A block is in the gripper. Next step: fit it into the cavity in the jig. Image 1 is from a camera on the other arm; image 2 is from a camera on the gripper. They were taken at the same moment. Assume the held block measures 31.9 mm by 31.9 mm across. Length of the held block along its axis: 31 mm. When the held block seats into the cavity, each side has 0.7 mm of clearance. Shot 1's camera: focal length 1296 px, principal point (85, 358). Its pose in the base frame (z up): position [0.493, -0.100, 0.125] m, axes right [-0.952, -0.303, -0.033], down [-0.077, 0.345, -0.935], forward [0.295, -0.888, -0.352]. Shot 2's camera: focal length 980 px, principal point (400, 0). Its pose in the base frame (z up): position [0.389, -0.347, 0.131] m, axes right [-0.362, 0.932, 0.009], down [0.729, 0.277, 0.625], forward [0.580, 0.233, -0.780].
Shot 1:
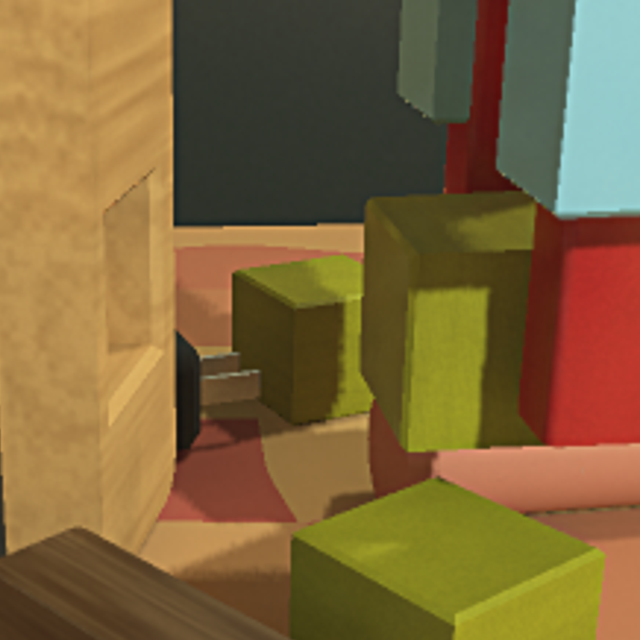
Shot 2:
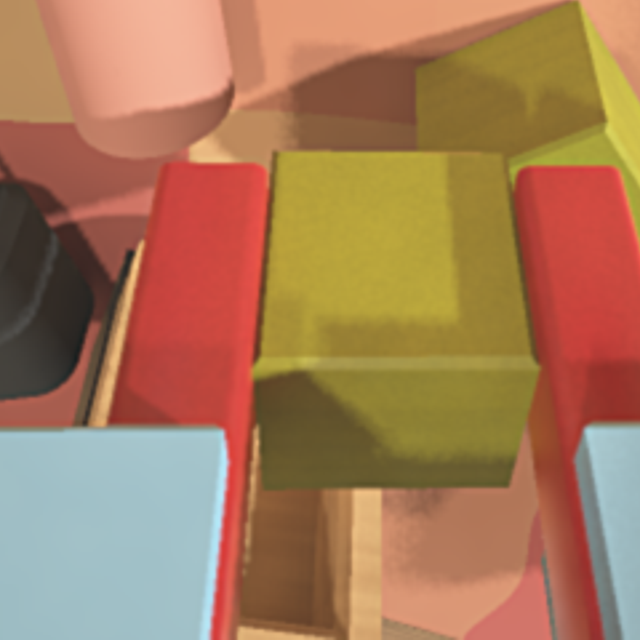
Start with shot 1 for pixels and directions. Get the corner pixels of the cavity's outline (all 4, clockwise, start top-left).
(107, 220), (159, 175), (161, 345), (112, 411)
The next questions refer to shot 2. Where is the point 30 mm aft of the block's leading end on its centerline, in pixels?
(393, 248)
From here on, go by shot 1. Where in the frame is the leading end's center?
(382, 319)
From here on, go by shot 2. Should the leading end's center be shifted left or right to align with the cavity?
Left
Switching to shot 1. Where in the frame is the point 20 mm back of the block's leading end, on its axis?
(506, 314)
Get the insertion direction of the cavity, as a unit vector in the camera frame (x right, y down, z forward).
[-0.95, -0.08, 0.29]
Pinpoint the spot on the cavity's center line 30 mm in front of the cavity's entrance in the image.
(307, 299)
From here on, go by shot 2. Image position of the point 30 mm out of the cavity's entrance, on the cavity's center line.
(302, 412)
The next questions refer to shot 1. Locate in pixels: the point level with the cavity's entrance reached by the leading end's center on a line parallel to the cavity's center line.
(124, 302)
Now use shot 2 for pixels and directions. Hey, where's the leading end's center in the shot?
(384, 377)
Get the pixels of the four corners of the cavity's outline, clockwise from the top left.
(165, 387), (345, 421), (337, 625), (126, 596)
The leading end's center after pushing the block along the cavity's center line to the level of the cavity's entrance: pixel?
(293, 507)
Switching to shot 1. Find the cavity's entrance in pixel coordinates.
(136, 288)
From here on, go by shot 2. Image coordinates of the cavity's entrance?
(247, 499)
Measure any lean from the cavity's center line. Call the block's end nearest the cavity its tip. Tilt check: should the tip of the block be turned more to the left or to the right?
left
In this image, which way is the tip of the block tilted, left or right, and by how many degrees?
Right, 19 degrees
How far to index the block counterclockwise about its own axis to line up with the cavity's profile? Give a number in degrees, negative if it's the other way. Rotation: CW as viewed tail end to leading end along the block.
-1
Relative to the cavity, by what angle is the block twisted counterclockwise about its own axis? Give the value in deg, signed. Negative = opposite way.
1
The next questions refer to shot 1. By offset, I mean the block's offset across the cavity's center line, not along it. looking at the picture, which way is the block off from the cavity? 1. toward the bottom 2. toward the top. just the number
1
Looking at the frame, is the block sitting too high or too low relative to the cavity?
Too low
